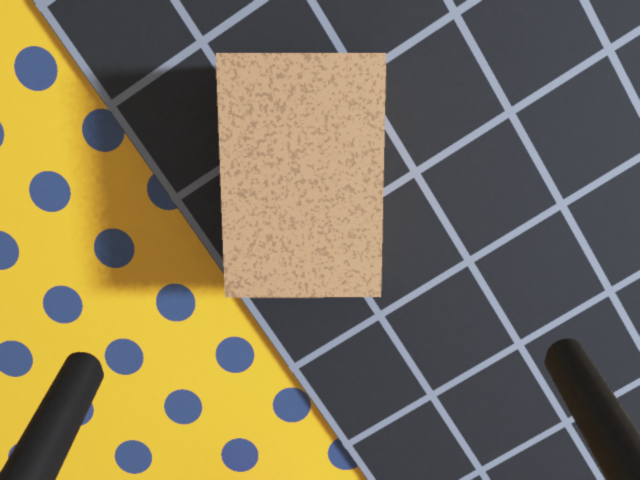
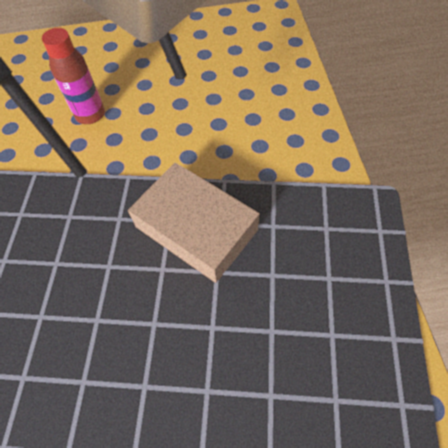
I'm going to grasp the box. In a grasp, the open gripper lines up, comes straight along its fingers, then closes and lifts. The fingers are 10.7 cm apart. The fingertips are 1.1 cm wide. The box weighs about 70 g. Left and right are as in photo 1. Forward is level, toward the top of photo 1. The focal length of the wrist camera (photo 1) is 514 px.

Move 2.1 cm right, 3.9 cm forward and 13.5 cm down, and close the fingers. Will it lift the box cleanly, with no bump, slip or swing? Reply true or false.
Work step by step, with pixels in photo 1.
Open fingertips: (255, 172) and (475, 166)
Their height above the table: 1.4 cm
Way in: a finger hits the box at (241, 202).
Answer: false

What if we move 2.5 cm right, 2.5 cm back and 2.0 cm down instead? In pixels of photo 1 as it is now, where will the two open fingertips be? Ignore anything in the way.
(224, 416) and (592, 406)
